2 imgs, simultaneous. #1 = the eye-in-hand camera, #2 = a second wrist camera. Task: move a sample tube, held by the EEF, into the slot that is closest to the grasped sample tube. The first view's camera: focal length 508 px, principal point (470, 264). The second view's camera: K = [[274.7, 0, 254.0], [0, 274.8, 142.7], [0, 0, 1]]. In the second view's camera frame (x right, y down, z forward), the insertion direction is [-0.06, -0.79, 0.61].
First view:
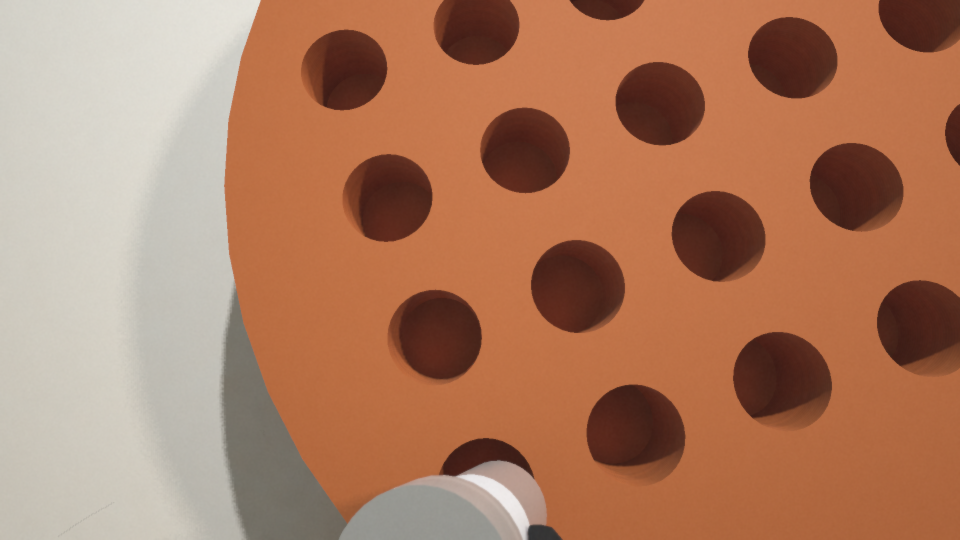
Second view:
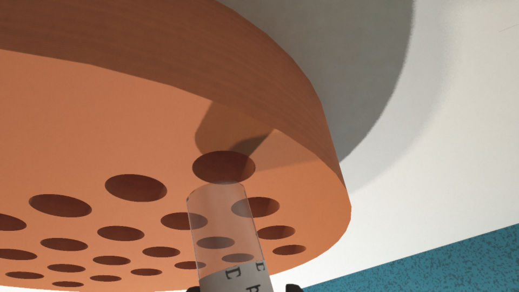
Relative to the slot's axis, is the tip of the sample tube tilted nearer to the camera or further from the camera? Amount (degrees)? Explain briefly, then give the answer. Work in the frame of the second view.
If it were straight, the sample tube would be seen about 63° from end-on
It's seen about 68° from end-on
Its rear end leans 68 - 63 = 5° further from the camera, so its tip points nearer to the camera
Answer: nearer, 5°
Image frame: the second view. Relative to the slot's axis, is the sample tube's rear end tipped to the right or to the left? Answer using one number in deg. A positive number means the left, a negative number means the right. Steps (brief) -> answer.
Tip at (215, 192)
20 mm back along its center line: (231, 264)
If it were straight, that would be at (213, 265)
The difference has a component of 18.3 px to the right
At about 3.99 px/mm, that's 18.3 / 3.99 = 4.6 mm
Its rear end leans asin(4.6 / 20) = 13° that way, so its tip points to the left
Answer: -13
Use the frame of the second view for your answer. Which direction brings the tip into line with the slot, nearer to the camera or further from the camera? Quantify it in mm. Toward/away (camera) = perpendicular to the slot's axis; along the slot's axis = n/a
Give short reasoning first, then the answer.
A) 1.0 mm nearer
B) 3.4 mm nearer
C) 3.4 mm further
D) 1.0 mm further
The second view: tip at (215, 192), slot at (224, 169)
The first view: tip at (500, 510), slot at (486, 489)
Let g be the gap along the axis, d the offset away from the second view's camera, and s the offset to the right in the second view
s ≈ -2.5 mm
In the second view it looks 6.8 mm out along the axis: 0.85 g + 0.53 d + 0.01 s = 6.8
In the first view it looks 3.5 mm out along the axis: 0.26 g - 0.96 d - 0.11 s = 3.5
Solving: g = 8.7 mm, d = -1.0 mm
Answer: D
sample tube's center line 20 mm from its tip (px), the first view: (474, 536)
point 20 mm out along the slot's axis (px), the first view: (487, 525)
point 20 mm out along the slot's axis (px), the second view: (223, 231)
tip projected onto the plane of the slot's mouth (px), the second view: (216, 167)
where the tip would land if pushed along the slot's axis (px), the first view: (498, 496)
